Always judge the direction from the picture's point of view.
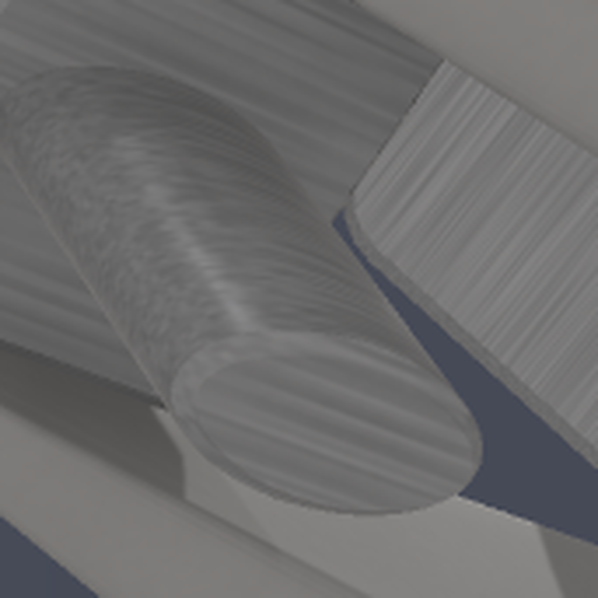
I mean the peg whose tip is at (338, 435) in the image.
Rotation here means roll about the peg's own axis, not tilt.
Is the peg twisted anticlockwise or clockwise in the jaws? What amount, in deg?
4° anticlockwise
